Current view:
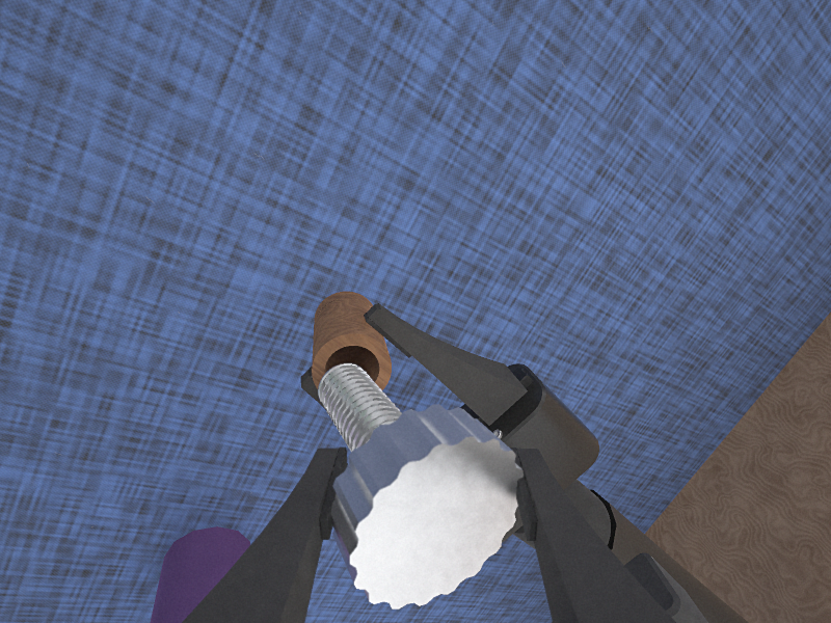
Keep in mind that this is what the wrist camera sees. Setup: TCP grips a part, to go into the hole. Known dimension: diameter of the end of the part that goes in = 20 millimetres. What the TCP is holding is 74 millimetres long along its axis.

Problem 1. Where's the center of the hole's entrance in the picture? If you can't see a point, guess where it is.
(352, 370)

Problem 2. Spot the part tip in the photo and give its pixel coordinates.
(342, 386)

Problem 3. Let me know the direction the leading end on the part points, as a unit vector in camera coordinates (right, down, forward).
[-0.46, -0.31, 0.83]

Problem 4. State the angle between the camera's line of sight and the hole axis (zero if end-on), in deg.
28

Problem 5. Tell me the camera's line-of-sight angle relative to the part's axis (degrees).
34

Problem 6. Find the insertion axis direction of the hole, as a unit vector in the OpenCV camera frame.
[-0.19, -0.34, 0.92]

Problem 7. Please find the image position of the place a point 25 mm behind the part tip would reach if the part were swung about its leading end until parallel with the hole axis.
(345, 424)

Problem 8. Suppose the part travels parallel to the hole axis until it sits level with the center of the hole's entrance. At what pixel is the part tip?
(342, 376)

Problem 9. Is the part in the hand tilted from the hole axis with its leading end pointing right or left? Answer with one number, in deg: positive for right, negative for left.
-17

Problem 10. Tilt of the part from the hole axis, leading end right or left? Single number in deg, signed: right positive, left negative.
-17

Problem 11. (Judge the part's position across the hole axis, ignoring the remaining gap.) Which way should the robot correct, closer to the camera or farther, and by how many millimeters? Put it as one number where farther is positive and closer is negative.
-2 mm

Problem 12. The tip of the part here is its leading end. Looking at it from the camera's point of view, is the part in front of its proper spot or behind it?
behind

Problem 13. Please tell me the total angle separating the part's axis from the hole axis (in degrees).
17
